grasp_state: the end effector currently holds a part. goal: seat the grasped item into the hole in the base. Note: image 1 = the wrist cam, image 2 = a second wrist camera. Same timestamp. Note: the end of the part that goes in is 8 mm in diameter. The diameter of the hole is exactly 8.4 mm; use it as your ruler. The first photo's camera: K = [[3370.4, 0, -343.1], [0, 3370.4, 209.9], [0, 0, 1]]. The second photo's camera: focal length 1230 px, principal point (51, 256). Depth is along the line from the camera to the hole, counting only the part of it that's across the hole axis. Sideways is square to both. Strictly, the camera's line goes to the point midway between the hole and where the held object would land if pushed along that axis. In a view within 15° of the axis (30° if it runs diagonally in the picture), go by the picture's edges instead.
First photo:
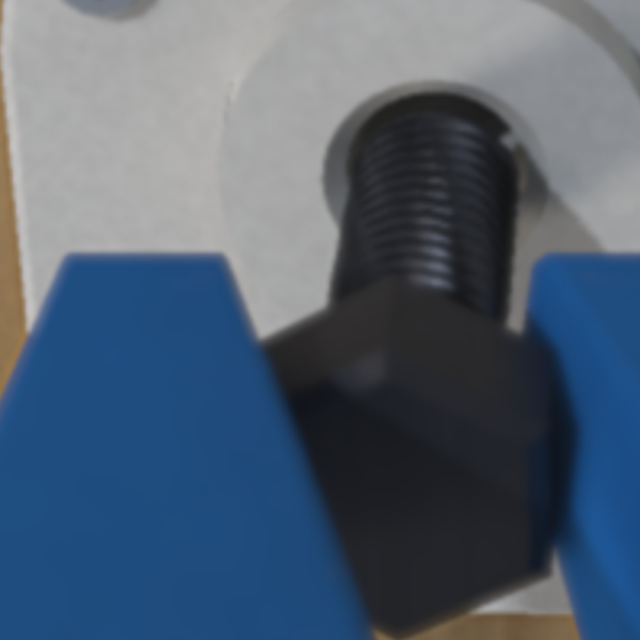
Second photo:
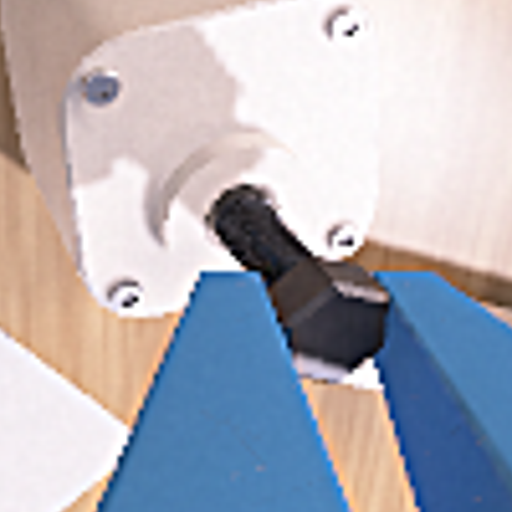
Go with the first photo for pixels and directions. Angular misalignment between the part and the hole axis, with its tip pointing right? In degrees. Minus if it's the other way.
1

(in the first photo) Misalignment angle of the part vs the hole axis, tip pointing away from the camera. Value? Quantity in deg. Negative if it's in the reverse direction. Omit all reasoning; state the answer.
-3

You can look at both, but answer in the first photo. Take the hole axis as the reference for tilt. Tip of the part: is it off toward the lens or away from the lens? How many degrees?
Toward the lens, 3°

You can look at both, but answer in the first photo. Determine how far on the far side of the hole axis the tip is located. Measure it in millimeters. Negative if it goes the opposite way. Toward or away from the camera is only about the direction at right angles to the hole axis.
-0.1
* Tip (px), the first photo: (434, 181)
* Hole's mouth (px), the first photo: (434, 180)
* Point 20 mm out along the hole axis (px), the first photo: (411, 391)
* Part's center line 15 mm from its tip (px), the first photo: (412, 348)
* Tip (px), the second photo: (242, 219)
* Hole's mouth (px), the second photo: (242, 217)
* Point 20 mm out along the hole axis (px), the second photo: (306, 307)
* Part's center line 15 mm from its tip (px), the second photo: (292, 280)
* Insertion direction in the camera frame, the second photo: [-0.25, -0.54, 0.80]
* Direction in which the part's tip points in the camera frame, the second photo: [-0.26, -0.50, 0.83]
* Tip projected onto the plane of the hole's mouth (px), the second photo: (242, 218)
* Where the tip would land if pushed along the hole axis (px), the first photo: (435, 178)
